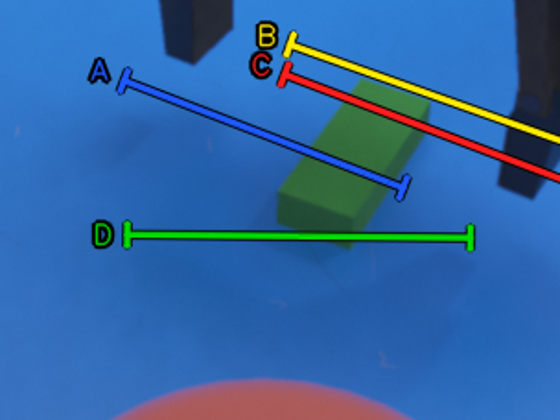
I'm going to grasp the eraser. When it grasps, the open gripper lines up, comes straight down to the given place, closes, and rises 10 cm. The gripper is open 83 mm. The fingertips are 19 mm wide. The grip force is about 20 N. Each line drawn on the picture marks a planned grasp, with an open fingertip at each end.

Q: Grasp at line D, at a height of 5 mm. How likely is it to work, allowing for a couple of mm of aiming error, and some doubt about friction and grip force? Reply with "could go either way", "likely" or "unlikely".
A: unlikely
